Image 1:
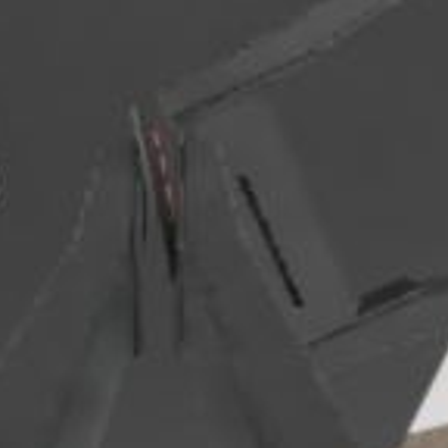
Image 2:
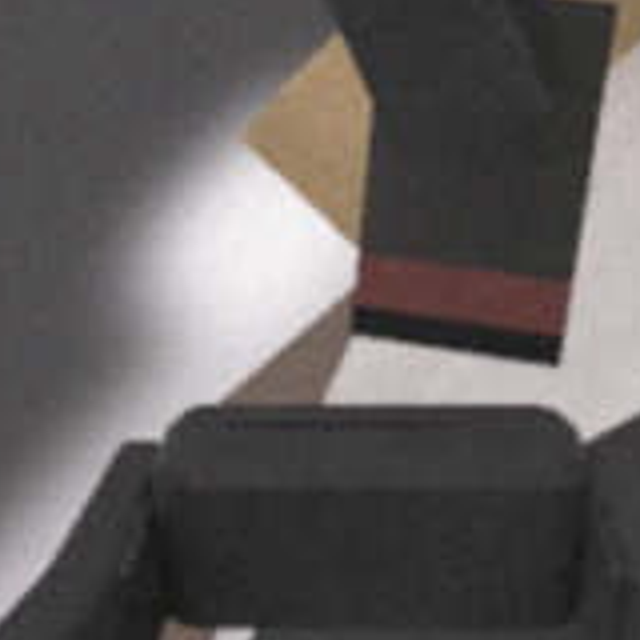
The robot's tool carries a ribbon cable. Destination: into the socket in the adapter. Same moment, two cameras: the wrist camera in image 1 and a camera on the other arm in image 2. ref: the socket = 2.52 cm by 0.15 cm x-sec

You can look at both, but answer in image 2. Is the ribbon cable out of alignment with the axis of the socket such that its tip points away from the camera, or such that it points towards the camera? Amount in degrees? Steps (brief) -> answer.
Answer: If it were straight, the ribbon cable would be seen about 67° from end-on
It's seen about 70° from end-on
Its tail end leans 70 - 67 = 3° away from the camera, so its tip points towards the camera
Answer: Towards, 3 degrees

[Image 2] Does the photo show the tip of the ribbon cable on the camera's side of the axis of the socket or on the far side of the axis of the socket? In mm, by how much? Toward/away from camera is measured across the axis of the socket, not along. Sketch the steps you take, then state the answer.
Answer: Tip at (454, 350), socket at (340, 423)
Gap along the axis ≈ 2.7 mm
Pushed straight in, it lands at (453, 372)
Its miss has a component of 52.4 px away from the camera
Scale that way ≈ 3.82 px/mm
Offset = 52.4 / 3.82 = 13.7 mm
Answer: Far side, 13.7 mm

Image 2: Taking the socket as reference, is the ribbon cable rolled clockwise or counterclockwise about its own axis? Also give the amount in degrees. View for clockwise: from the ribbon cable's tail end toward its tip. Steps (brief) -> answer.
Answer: Across its tip, its midline runs from (351, 334) to (560, 367)
Matched to the socket, that would run from (348, 341) to (559, 360)
So it's rolled about 11° clockwise
Answer: Clockwise, 11 degrees

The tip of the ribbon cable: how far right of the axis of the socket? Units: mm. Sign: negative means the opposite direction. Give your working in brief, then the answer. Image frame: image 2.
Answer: Tip at (454, 350), socket at (340, 423)
Gap along the axis ≈ 2.7 mm
Pushed straight in, it lands at (453, 372)
Its miss has a component of 112.3 px right
Scale that way ≈ 8.91 px/mm
Offset = 112.3 / 8.91 = 12.6 mm
Answer: 12.6

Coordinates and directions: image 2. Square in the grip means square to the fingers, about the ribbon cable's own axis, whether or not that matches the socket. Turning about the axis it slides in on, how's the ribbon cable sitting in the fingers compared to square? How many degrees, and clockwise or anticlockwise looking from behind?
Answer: 14 degrees anticlockwise

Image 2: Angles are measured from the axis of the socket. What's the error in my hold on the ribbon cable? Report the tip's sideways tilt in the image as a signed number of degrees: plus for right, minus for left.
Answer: -5°
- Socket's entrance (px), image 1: (269, 240)
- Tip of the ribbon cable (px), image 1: (171, 205)
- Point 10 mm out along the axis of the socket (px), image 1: (276, 244)
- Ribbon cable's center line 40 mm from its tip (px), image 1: (151, 193)
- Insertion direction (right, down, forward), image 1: [0.00, 0.09, 1.00]
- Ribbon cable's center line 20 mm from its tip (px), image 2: (475, 181)
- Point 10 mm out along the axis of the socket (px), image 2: (339, 337)
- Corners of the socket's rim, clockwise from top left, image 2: (224, 419), (457, 420), (457, 426), (222, 425)
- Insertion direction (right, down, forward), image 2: [0.00, 0.90, 0.43]
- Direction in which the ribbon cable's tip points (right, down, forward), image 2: [-0.09, 0.92, 0.39]
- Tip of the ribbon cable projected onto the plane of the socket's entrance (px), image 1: (171, 204)

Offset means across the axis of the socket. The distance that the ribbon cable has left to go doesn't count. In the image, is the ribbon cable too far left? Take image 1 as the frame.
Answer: Yes
